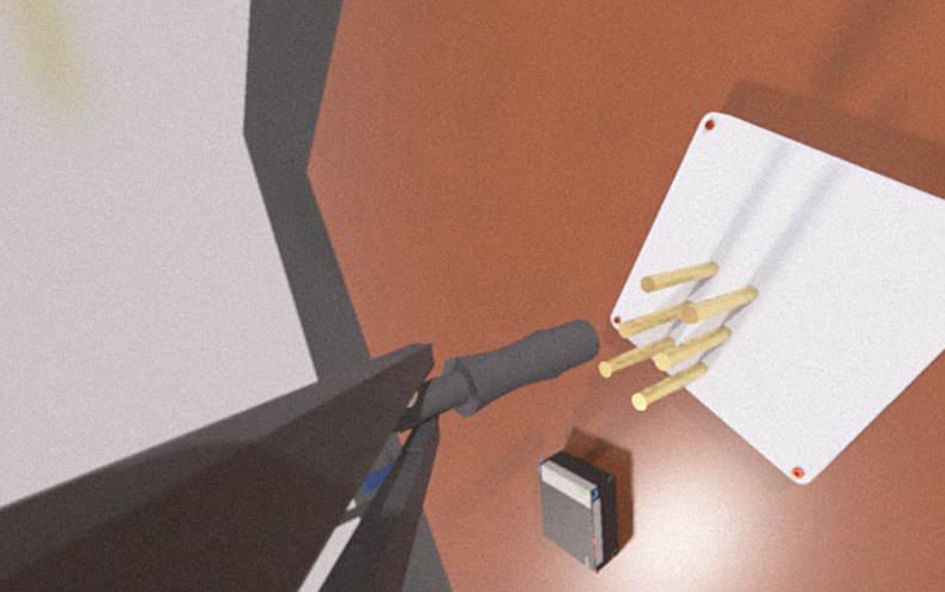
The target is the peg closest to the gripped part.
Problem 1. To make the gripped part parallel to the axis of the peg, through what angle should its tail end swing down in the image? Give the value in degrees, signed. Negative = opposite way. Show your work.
Leading end at [583, 339]
50 mm back along its center line: [486, 377]
If it were straight, that would be at [482, 374]
The difference has a component of 3.8 px down in the image
At about 3.04 px/mm, that's 3.8 / 3.04 = 1.2 mm
Its tail end leans asin(1.2 / 50) = 1° that way, so its leading end points up in the image
Final answer: -1

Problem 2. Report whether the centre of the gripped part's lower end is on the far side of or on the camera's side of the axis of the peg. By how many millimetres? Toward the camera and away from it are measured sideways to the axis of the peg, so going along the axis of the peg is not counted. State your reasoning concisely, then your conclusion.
Leading end at [583, 339], peg at [625, 329]
Gap along the axis ≈ 23.2 mm
Pushed straight on, it lands at [618, 327]
Its miss has a component of 5.1 px away from the camera
Scale that way ≈ 1.75 px/mm
Offset = 5.1 / 1.75 = 2.9 mm
Final answer: Far side, 2.9 mm

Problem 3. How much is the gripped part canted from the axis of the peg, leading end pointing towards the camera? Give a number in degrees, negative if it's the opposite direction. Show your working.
If it were straight, the gripped part would be seen about 46° from end-on
It's seen about 43° from end-on
Its tail end leans 46 - 43 = 3° towards the camera, so its leading end points away from the camera
Final answer: -3
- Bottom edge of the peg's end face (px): [627, 337]
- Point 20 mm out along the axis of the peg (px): [594, 340]
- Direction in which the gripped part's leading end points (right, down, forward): [0.72, -0.17, 0.68]
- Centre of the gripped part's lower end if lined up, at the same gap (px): [589, 342]
